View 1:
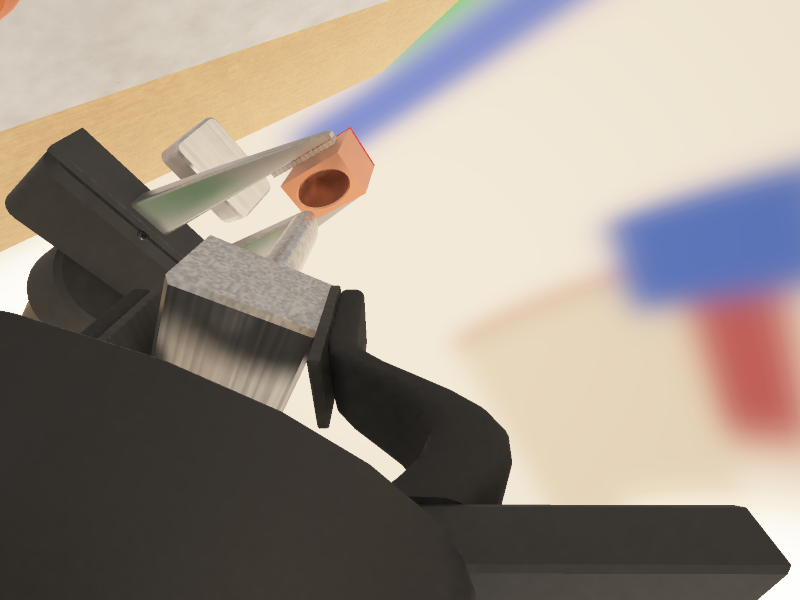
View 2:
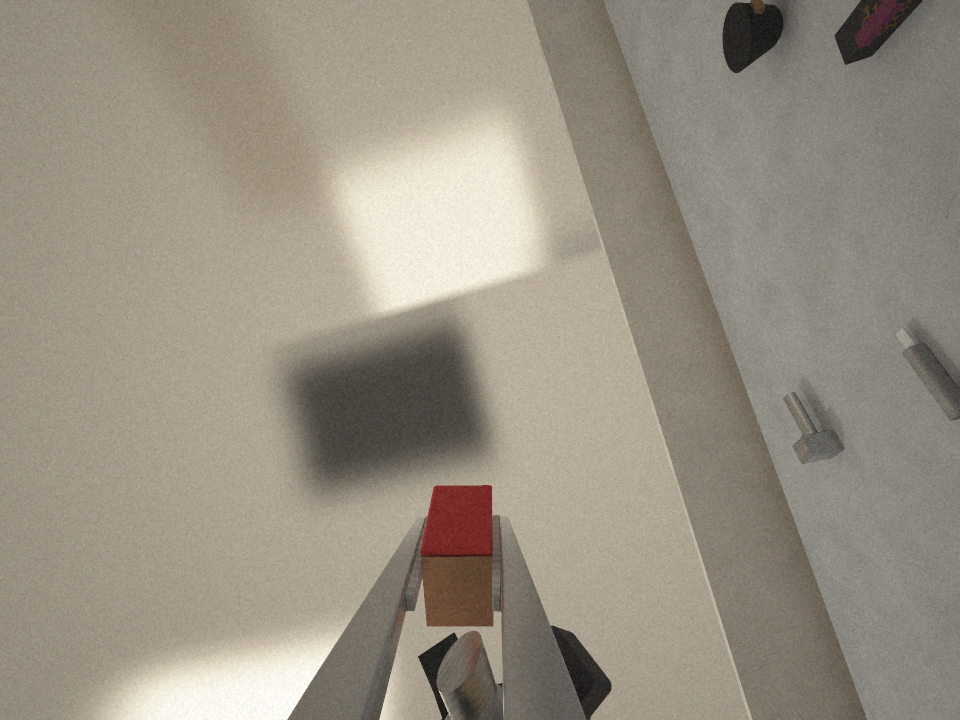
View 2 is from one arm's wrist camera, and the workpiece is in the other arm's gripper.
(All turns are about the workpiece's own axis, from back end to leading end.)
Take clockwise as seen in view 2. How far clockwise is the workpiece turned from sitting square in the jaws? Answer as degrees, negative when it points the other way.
-26.1
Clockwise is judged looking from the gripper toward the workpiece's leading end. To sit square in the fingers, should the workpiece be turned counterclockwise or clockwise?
Counterclockwise
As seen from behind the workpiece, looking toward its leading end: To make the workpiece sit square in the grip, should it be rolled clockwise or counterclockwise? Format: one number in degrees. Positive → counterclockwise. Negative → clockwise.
26.1
